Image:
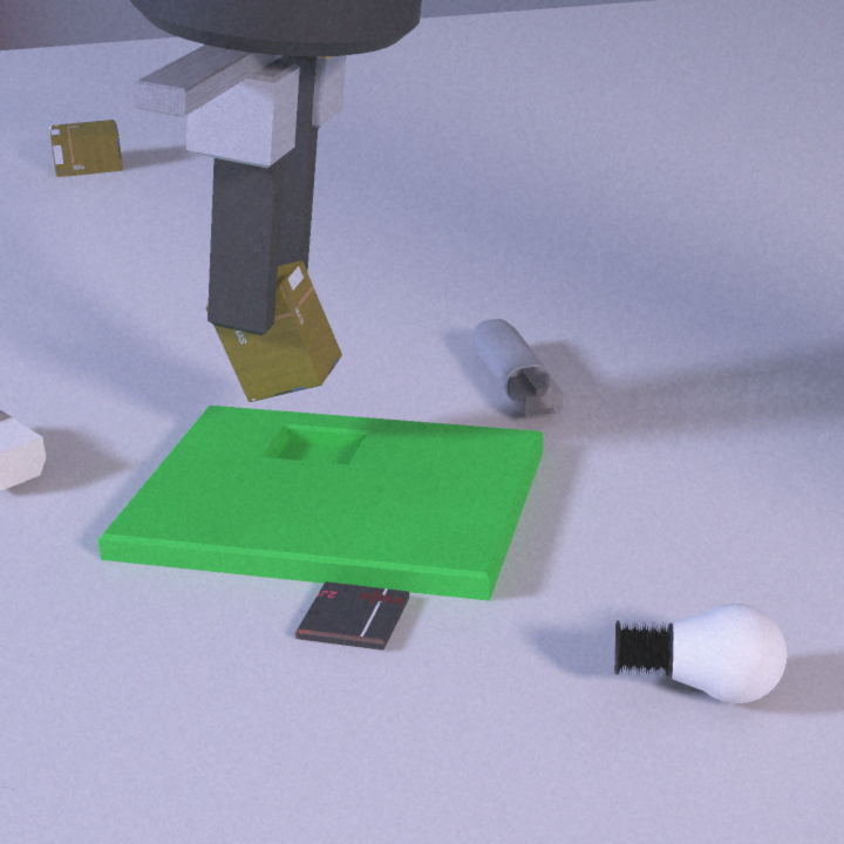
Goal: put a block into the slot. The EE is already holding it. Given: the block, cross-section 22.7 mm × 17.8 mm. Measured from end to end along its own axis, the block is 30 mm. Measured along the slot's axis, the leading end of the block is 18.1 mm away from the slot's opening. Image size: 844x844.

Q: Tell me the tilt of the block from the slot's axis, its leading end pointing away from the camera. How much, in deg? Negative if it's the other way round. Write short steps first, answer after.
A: If it were straight, the block would be seen about 65° from end-on
It's seen about 71° from end-on
Its top leans 71 - 65 = 6° away from the camera, so its leading end points towards the camera
Answer: -6
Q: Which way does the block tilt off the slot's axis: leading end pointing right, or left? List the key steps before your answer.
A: Leading end at [296, 379]
10 mm back along its center line: [282, 347]
If it were straight, that would be at [293, 346]
The difference has a component of 11.6 px left
At about 3.72 px/mm, that's 11.6 / 3.72 = 3.1 mm
Its top leans asin(3.1 / 10) = 18° that way, so its leading end points right
Answer: right
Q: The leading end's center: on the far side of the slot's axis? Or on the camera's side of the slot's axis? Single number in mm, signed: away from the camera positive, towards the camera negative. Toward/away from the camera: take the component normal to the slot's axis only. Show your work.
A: Leading end at [296, 379], slot at [316, 443]
Gap along the axis ≈ 18.1 mm
Pushed straight in, it lands at [301, 438]
Its miss has a component of 5.9 px away from the camera
Scale that way ≈ 1.65 px/mm
Offset = 5.9 / 1.65 = 3.6 mm
Answer: 3.6
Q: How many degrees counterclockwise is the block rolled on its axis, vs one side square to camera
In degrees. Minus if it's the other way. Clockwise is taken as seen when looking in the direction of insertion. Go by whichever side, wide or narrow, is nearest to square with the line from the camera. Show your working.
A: Across its leading end, its midline runs from [262, 388] to [331, 371]
Square to the camera, that would run from [259, 395] to [333, 364]
So it's rolled about 29° clockwise
Answer: -29
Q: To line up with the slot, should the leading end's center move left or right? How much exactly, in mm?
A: right, 4.1 mm
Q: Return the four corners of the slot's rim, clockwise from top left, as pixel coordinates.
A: [286, 425], [366, 432], [347, 462], [265, 455]
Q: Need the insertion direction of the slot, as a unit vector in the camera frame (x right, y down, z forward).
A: [0.03, 0.89, 0.45]
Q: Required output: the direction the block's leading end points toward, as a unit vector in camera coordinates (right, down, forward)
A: [0.35, 0.86, 0.37]
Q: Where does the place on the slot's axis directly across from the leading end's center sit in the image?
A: [312, 384]
